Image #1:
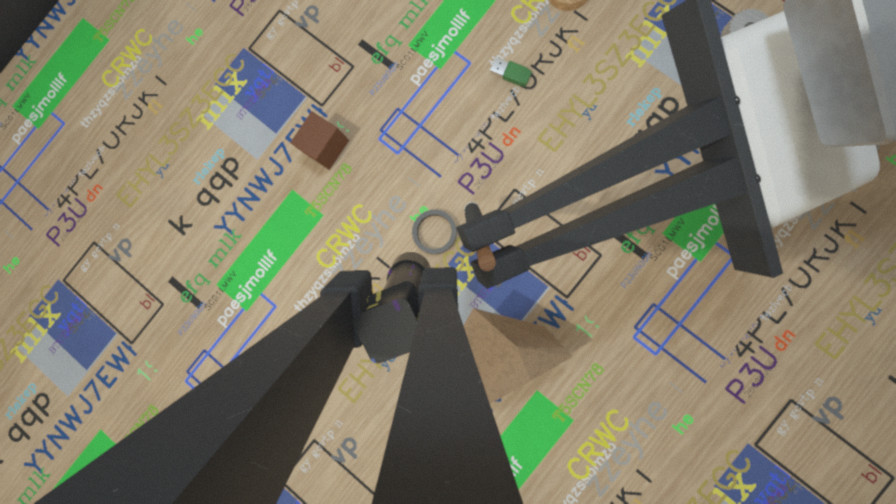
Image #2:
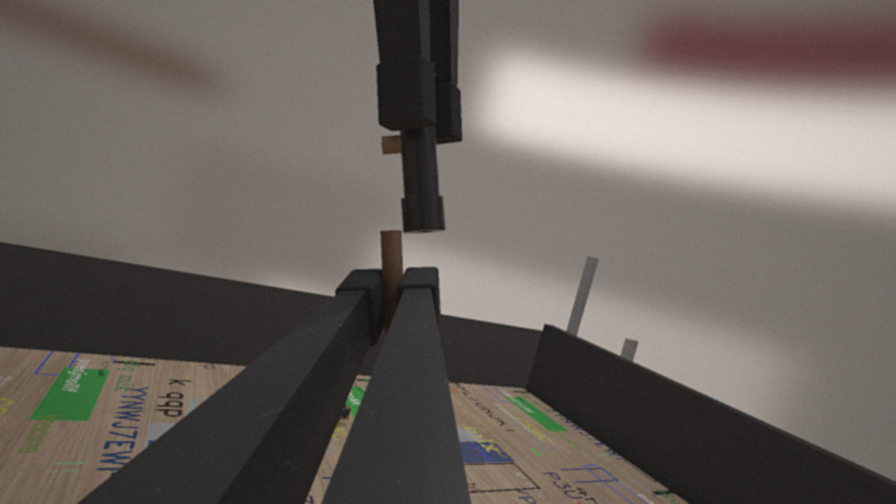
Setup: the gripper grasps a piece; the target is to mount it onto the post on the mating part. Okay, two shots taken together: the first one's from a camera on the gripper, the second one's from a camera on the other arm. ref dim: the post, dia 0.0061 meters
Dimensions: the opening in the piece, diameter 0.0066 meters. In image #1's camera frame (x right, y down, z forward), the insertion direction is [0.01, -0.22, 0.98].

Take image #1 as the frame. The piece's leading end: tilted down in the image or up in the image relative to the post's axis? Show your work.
Leading end at (411, 270)
50 mm back along its center line: (391, 323)
If it were straight, that would be at (393, 317)
The difference has a component of 6.7 px down in the image
At about 3.58 px/mm, that's 6.7 / 3.58 = 1.9 mm
Its tail end leans asin(1.9 / 50) = 2° that way, so its leading end points up in the image
So: up

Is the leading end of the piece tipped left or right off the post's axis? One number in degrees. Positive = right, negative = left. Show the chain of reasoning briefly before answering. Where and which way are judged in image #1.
Leading end at (411, 270)
50 mm back along its center line: (391, 323)
If it were straight, that would be at (393, 317)
The difference has a component of 1.9 px left
At about 3.77 px/mm, that's 1.9 / 3.77 = 0.5 mm
Its tail end leans asin(0.5 / 50) = 1° that way, so its leading end points right
So: 1

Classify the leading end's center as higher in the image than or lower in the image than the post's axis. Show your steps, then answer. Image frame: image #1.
Leading end at (411, 270), post at (487, 262)
Gap along the axis ≈ 0.4 mm
Pushed straight on, it lands at (411, 270)
Its miss has a component of 8.0 px down in the image
Scale that way ≈ 2.63 px/mm
Offset = 8.0 / 2.63 = 3.0 mm
So: lower
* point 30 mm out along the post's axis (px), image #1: (493, 285)
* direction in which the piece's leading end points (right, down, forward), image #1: [0.02, -0.25, 0.97]
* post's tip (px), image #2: (390, 230)
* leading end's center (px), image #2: (424, 231)
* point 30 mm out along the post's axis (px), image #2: (386, 125)
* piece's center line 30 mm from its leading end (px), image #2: (418, 144)
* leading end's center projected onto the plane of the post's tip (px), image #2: (424, 233)

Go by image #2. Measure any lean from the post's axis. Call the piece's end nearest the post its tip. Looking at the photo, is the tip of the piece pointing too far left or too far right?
It's pointing too far right.

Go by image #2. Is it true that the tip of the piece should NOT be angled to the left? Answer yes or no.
no

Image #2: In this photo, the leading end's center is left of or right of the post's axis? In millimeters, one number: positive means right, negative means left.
10.4

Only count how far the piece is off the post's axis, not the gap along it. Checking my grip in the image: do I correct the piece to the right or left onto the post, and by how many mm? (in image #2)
Left, 10.4 mm
